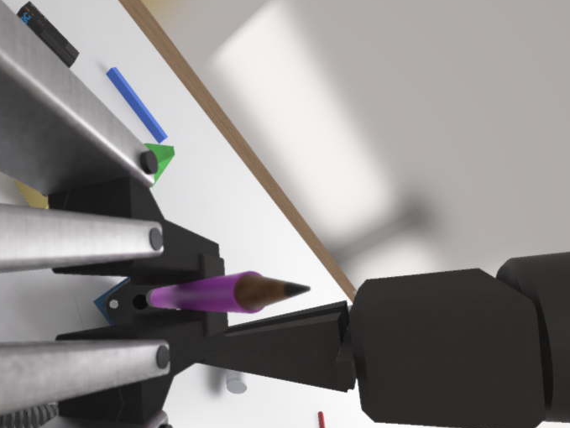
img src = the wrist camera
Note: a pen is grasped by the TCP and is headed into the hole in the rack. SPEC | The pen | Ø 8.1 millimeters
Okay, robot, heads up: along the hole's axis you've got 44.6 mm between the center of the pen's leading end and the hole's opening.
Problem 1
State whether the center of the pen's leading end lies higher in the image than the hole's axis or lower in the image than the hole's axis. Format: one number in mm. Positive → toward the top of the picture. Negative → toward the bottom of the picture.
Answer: 1.7
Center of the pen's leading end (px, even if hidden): (154, 298)
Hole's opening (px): (140, 302)
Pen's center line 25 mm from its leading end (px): (166, 297)
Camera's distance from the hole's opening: 21.1 cm
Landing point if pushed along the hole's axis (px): (140, 299)
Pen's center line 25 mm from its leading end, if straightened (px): (166, 297)
